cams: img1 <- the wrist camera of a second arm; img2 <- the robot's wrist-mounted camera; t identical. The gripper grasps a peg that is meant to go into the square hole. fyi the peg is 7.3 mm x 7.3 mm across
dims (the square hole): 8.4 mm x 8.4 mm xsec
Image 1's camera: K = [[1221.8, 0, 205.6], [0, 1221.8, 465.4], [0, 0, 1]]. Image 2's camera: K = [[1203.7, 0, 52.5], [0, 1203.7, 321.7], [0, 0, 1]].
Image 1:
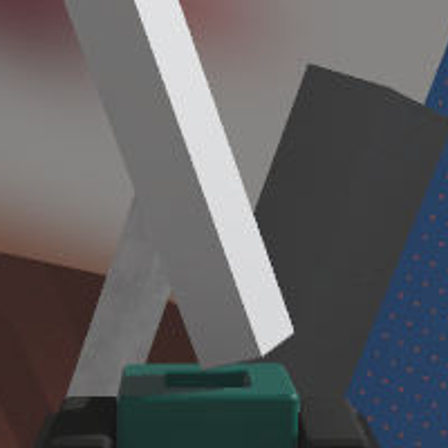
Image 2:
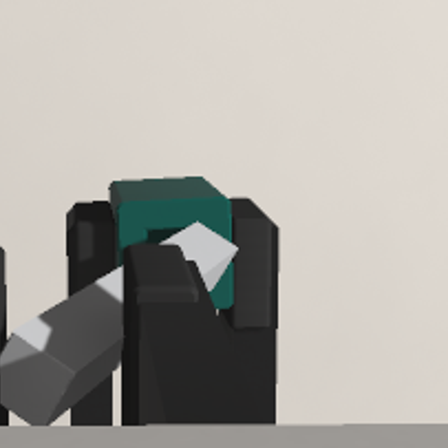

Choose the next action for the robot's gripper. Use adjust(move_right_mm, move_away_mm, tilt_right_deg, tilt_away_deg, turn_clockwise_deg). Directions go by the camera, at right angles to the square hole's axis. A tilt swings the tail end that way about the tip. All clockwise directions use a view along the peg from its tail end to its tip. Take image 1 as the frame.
adjust(-4.4, -0.6, 20, 1, -33)

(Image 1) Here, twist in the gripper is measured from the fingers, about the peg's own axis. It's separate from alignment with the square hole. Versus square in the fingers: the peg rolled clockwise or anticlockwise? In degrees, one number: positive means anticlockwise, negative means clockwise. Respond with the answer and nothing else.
-30.1

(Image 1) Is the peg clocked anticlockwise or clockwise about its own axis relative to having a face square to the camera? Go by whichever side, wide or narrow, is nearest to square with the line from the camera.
clockwise
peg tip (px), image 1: (248, 352)
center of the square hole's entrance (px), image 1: (205, 378)
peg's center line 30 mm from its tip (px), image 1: (143, 60)
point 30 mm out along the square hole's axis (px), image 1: (205, 68)
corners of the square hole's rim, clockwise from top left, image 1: (164, 371), (244, 370), (249, 386), (164, 386)
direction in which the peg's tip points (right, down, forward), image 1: [0.34, 0.90, 0.26]
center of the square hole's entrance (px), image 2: (175, 256)
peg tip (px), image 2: (205, 254)
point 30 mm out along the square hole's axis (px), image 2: (195, 293)
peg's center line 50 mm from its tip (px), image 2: (99, 330)
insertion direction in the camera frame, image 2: [0.01, -0.21, 0.98]
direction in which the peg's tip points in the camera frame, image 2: [0.35, -0.22, 0.91]
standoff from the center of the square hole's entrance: 3 mm
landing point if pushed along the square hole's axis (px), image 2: (203, 252)
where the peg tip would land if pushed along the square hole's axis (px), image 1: (248, 377)
